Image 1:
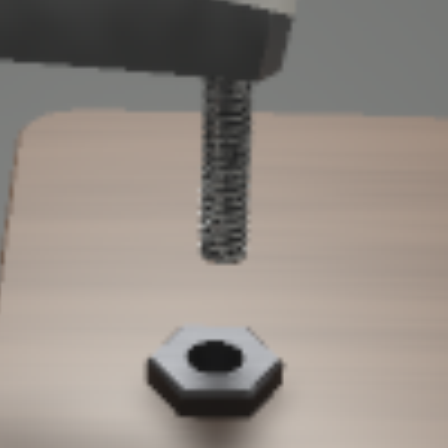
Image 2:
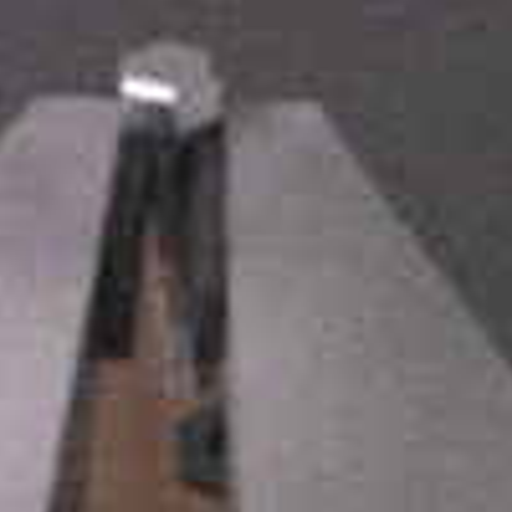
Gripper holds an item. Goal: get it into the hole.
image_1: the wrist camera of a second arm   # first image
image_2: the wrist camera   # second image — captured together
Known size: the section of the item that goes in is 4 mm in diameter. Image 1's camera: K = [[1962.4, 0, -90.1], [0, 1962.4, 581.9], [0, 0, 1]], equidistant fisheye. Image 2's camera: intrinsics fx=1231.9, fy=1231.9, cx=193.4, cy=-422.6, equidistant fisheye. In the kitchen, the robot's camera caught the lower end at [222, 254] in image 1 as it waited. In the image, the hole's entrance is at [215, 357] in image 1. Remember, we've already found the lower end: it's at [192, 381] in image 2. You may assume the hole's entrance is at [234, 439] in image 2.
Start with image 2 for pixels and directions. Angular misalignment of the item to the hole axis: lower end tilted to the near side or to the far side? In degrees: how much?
0°

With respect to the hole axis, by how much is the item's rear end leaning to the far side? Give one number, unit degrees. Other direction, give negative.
0

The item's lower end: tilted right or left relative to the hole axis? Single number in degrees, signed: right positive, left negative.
4

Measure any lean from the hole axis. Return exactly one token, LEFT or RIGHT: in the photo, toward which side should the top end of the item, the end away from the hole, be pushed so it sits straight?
RIGHT

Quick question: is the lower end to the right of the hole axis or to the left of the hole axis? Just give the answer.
left

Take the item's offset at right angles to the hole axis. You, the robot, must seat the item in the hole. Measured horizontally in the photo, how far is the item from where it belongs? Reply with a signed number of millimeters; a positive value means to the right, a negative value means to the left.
-4 mm

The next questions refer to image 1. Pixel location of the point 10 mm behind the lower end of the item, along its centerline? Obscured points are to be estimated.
[226, 140]

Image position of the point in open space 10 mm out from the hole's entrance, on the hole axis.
[218, 252]

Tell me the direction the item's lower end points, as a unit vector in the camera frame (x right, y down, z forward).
[0.05, 0.78, 0.62]

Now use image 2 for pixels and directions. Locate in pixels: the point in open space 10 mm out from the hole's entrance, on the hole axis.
[238, 362]

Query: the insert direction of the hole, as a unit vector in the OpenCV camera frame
[-0.01, 0.98, 0.18]

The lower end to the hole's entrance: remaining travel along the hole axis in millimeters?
8 mm

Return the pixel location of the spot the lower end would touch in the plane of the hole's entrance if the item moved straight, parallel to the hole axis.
[191, 439]

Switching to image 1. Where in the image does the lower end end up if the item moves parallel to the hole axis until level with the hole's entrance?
[220, 332]
